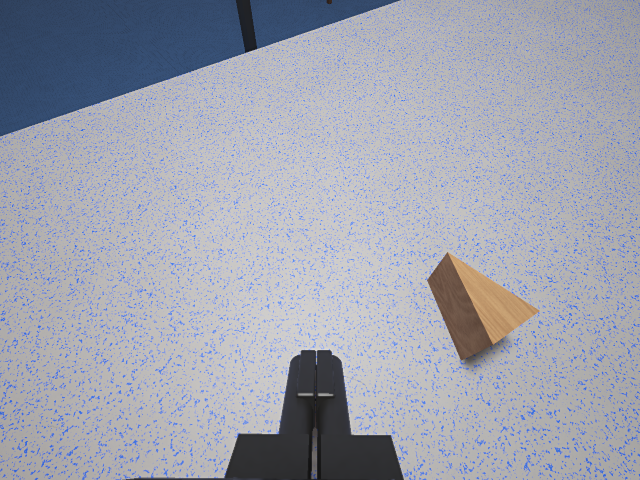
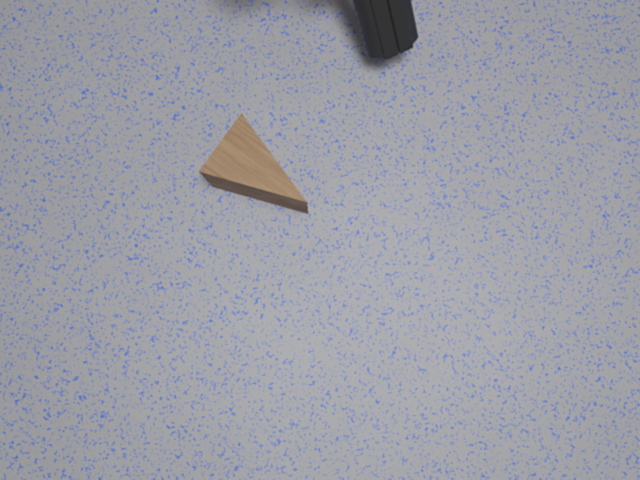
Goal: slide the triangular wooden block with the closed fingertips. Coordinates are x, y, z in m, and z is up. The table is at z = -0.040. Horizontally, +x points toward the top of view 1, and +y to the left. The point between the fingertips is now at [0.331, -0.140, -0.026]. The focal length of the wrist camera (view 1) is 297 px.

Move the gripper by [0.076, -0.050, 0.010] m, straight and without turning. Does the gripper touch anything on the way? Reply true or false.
false
